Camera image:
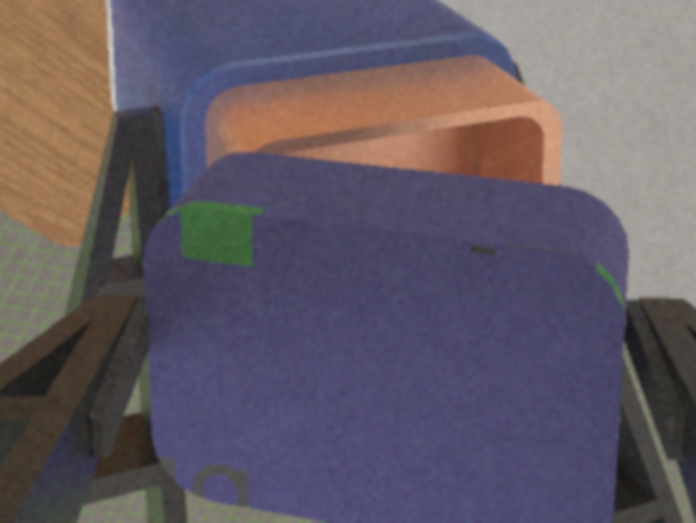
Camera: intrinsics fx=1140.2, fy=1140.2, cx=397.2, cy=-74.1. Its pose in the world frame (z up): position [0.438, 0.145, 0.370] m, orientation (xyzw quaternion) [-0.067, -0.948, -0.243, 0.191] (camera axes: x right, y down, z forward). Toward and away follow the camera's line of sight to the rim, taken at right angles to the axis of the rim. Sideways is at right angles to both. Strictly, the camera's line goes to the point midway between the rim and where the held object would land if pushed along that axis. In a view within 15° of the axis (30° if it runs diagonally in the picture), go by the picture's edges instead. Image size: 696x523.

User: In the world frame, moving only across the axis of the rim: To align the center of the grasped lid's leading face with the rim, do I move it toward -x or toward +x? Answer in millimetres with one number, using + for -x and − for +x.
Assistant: 7.7

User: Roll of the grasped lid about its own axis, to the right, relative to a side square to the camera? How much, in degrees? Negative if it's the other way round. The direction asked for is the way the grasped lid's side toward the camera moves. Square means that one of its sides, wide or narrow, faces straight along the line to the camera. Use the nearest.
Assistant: -19

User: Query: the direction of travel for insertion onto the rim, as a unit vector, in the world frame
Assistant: [0.00, 0.24, -0.97]

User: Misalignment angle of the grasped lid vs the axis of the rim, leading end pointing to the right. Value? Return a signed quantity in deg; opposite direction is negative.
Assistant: 29

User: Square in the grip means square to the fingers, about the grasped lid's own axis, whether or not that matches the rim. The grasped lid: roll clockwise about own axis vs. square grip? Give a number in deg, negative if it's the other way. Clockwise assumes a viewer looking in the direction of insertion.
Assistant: 0

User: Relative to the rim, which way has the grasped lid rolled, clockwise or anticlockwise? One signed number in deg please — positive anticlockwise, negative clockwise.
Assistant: 0

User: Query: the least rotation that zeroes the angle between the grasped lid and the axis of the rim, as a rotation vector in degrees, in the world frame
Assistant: [-4, -34, -8]

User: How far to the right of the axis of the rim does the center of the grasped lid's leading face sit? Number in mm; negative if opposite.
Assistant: -6.7

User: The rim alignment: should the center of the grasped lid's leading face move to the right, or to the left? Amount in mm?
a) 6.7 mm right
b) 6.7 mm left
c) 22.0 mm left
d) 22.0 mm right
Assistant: a
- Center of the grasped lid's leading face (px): (402, 309)
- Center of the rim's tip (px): (409, 227)
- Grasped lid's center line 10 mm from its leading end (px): (382, 360)
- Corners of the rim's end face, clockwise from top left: (240, 146), (563, 96), (554, 297), (245, 367)
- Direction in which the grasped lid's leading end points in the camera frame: [0.23, -0.23, 0.95]
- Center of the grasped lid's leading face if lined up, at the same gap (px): (463, 291)
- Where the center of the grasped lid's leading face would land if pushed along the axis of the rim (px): (353, 242)
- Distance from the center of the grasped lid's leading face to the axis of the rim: 7.7 mm
